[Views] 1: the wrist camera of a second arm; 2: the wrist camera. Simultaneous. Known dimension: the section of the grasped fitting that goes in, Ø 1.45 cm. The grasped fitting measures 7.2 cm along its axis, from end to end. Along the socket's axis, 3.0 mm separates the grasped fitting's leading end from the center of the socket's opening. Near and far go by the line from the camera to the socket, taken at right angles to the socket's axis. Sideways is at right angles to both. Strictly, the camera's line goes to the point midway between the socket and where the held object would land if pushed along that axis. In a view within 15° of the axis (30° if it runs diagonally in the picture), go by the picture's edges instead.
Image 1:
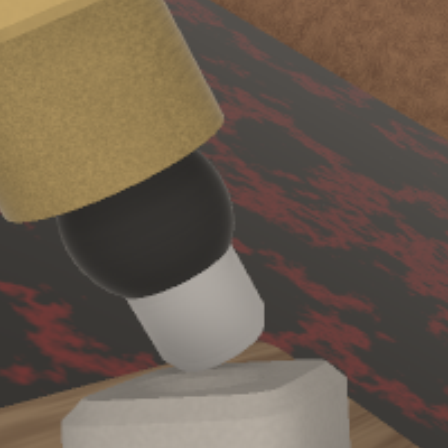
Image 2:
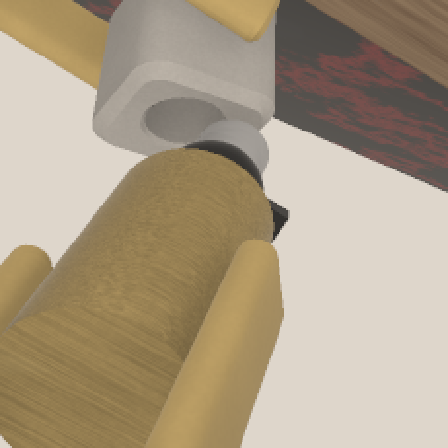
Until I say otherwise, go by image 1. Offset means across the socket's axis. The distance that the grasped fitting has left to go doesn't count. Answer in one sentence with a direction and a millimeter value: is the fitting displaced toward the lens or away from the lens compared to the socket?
It is displaced 10 mm away from the lens.
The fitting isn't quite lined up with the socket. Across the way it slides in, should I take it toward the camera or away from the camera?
toward
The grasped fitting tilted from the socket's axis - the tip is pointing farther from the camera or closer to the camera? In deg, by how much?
17.6° farther
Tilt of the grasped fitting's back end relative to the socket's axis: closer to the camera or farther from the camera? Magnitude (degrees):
17.6° closer
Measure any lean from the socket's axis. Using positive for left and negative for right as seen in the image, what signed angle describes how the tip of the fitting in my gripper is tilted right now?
-23.3°
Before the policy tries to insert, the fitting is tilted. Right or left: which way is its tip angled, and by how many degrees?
Right, 23.3 degrees
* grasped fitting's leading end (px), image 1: (221, 343)
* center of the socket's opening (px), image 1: (203, 379)
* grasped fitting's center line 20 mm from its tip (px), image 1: (149, 218)
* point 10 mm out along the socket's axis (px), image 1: (199, 300)
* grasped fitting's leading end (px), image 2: (235, 146)
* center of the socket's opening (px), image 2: (184, 124)
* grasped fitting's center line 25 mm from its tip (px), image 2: (198, 211)
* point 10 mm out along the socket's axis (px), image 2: (180, 165)
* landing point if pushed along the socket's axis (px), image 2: (236, 134)
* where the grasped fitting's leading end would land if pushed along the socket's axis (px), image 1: (222, 366)
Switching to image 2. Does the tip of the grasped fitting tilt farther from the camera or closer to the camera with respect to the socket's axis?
farther
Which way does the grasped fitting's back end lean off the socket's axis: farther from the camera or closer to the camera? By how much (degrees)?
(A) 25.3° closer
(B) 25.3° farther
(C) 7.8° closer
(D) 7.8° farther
A
